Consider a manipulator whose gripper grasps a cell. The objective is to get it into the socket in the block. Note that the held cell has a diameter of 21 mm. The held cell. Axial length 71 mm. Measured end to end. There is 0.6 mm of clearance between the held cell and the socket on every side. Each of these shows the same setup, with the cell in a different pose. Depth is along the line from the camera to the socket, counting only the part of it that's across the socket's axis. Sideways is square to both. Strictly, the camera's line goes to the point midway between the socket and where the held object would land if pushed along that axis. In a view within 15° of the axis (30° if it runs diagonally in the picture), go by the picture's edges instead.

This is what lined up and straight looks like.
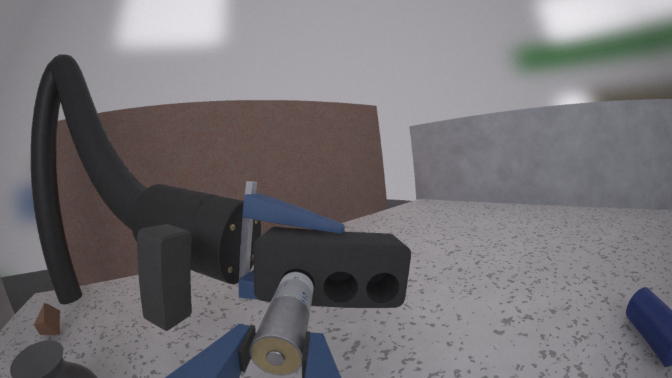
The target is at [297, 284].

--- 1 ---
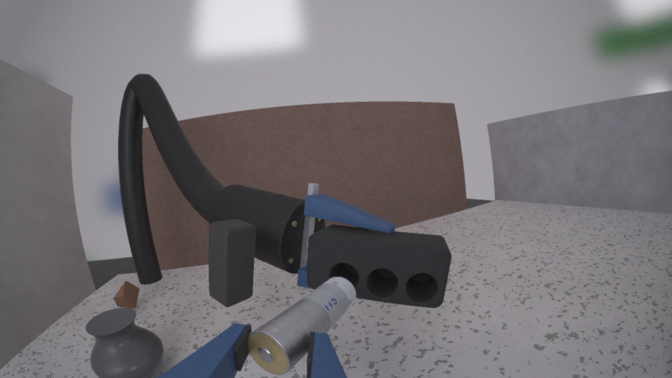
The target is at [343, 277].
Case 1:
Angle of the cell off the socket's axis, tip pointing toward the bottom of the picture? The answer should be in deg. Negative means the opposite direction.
+1
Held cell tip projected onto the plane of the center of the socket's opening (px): [352, 276]
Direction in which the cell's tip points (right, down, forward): [0.41, -0.01, 0.91]

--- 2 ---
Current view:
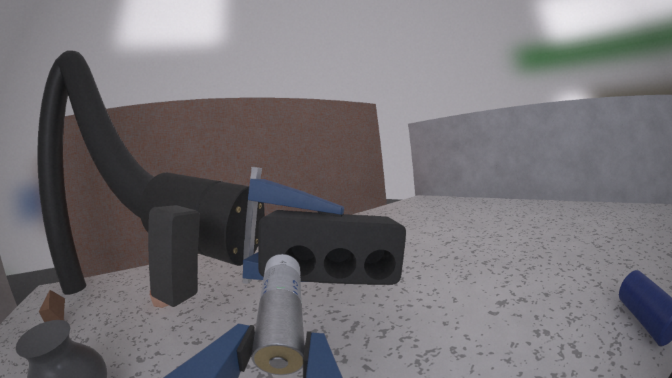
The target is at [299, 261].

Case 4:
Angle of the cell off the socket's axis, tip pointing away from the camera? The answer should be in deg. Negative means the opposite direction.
-9
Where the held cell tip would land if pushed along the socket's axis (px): [287, 259]
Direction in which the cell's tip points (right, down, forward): [-0.15, -0.24, 0.96]

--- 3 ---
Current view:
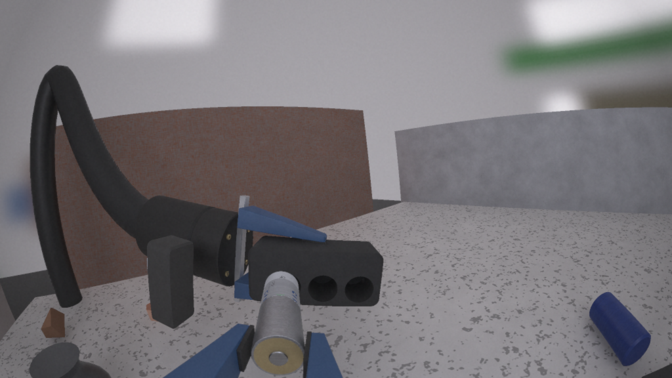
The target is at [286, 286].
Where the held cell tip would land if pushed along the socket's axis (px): [286, 270]
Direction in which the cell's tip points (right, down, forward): [-0.17, -0.03, 0.98]

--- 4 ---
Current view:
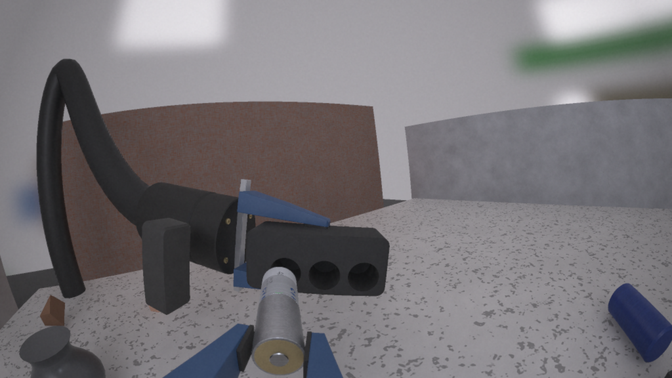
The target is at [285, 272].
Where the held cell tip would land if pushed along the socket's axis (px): [285, 270]
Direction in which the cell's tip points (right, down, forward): [-0.19, -0.09, 0.98]
